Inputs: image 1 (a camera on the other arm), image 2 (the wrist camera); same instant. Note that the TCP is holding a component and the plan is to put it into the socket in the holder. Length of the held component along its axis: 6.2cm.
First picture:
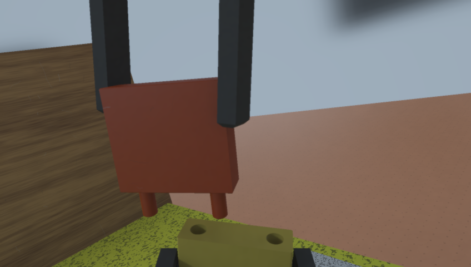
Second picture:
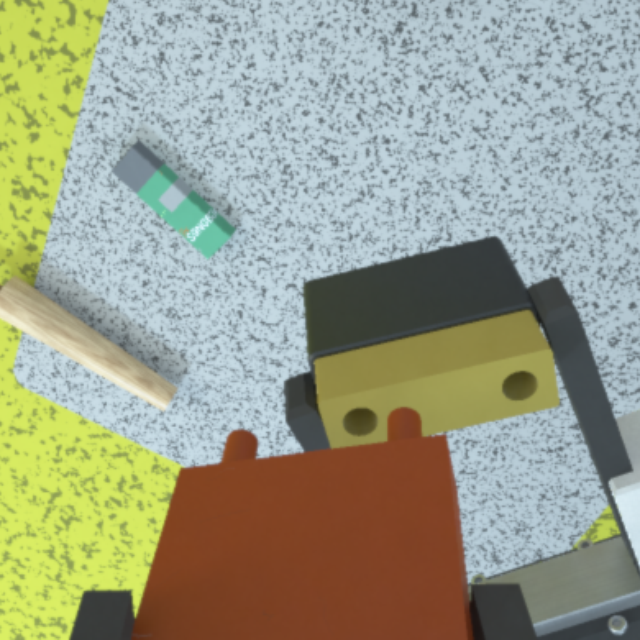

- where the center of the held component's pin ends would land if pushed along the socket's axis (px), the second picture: [321, 416]
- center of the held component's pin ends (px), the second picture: [322, 429]
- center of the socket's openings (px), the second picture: [439, 404]
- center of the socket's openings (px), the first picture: [236, 233]
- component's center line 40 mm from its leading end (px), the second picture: [308, 579]
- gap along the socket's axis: 4.3 mm
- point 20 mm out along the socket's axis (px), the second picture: [457, 467]
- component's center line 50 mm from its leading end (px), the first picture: [168, 111]
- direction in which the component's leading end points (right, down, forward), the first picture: [0.09, 0.96, 0.26]

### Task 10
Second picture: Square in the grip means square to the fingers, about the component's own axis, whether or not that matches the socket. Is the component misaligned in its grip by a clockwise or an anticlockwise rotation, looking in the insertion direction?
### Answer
Anticlockwise

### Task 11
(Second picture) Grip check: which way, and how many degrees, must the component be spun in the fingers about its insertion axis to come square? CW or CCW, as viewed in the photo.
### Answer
CW 13°
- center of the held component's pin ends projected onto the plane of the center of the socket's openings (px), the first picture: [184, 222]
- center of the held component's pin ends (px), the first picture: [184, 214]

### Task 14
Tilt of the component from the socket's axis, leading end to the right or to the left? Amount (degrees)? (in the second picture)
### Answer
right, 6°

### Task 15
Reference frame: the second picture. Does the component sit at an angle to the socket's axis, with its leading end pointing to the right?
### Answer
yes
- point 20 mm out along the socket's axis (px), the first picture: [236, 194]

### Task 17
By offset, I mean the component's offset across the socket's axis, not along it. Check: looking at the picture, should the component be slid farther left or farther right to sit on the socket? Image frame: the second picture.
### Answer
Farther right

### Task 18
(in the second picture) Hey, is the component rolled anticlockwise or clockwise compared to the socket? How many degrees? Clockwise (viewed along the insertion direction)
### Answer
clockwise, 1°

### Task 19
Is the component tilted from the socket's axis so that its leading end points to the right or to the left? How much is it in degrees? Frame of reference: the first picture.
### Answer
right, 6°

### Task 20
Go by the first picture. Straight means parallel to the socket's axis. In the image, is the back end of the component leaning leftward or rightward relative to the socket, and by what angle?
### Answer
Leftward, 6°
